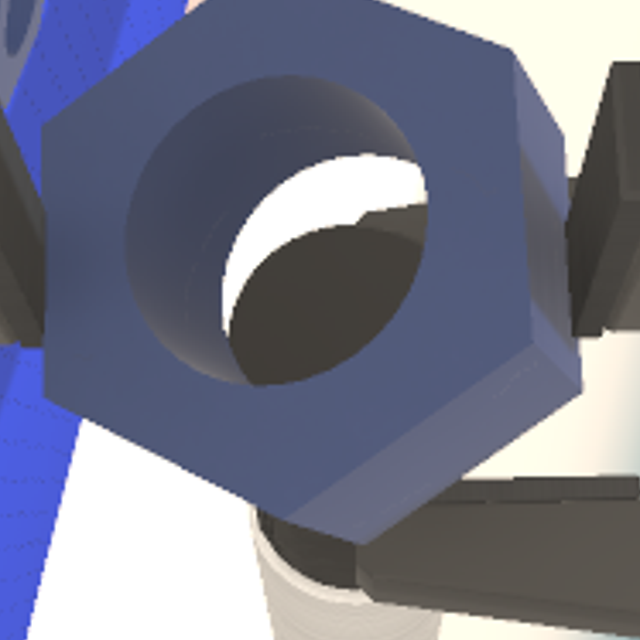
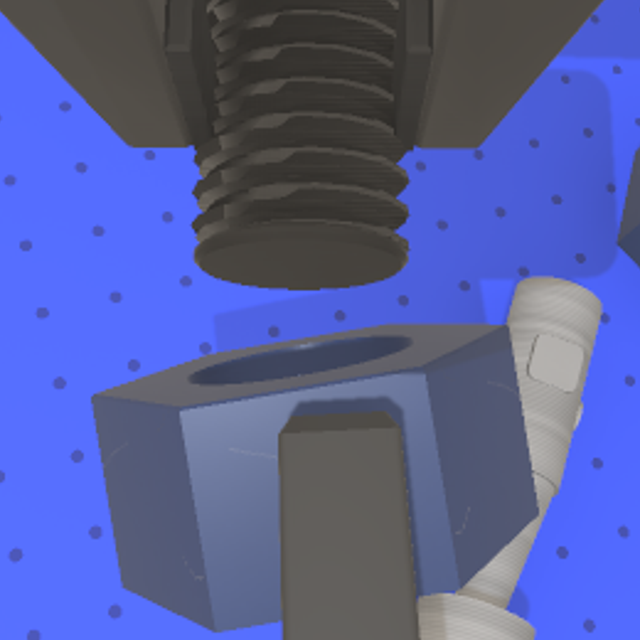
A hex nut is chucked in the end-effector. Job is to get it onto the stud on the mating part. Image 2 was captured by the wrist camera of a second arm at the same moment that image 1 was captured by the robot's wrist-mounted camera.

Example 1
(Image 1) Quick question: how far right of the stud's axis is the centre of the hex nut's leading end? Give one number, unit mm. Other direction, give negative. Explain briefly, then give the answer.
Leading end at (353, 290), stud at (353, 333)
Gap along the axis ≈ 9.9 mm
Pushed straight on, it lands at (353, 334)
Its miss has a component of 0.1 px right
Scale that way ≈ 10.94 px/mm
Offset = 0.1 / 10.94 = 0.0 mm
=> 0.0
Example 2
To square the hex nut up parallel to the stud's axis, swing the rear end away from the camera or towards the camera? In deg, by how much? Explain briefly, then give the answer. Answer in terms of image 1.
Leading end at (353, 290)
20 mm back along its center line: (273, 229)
If it were straight, that would be at (352, 181)
The difference has a component of 39.9 px towards the camera
At about 11.81 px/mm, that's 39.9 / 11.81 = 3.4 mm
Its rear end leans asin(3.4 / 20) = 10° that way, so its leading end points away from the camera
=> 10° away
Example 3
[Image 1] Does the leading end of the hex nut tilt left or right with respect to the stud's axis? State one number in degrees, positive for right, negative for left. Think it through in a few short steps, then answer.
Leading end at (353, 290)
20 mm back along its center line: (273, 229)
If it were straight, that would be at (352, 181)
The difference has a component of 79.2 px left
At about 13.26 px/mm, that's 79.2 / 13.26 = 6.0 mm
Its rear end leans asin(6.0 / 20) = 17° that way, so its leading end points right
=> 17
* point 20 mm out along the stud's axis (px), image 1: (352, 237)
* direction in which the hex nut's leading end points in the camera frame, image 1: [0.31, 0.18, 0.93]
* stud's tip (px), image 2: (300, 266)
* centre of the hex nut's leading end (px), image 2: (300, 358)
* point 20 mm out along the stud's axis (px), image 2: (298, 456)
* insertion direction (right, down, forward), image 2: [0.00, -0.95, 0.30]
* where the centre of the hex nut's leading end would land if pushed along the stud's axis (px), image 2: (301, 266)
